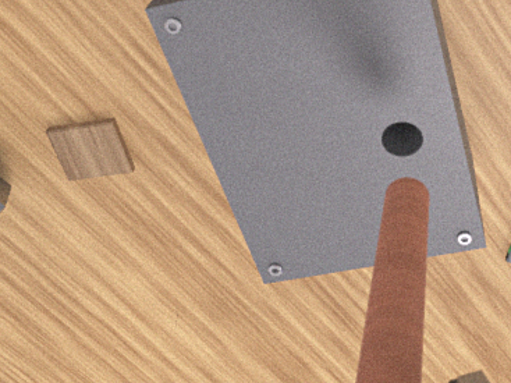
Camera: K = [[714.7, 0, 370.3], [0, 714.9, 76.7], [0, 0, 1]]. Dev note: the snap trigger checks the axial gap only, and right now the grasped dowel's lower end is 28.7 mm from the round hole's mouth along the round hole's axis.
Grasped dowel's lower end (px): (407, 196)
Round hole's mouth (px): (402, 139)
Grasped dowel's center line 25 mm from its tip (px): (400, 261)
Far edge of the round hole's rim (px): (402, 156)
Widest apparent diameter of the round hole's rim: 42 px
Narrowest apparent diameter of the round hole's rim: 35 px
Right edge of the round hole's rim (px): (423, 139)
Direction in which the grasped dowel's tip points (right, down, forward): [0.10, -0.35, 0.93]
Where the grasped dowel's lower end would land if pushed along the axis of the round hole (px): (406, 127)
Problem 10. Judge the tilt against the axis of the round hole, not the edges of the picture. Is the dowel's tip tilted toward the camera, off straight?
No.
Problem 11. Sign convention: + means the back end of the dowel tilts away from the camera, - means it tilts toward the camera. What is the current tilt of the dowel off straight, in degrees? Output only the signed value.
-9
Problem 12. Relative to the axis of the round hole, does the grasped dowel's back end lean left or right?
Left
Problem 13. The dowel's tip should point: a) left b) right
a
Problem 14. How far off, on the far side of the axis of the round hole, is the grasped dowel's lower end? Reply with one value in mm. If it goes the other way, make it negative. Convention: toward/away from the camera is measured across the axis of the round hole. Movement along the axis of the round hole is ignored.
-3.7
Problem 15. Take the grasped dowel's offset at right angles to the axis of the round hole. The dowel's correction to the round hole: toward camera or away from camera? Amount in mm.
Away from camera, 3.7 mm.
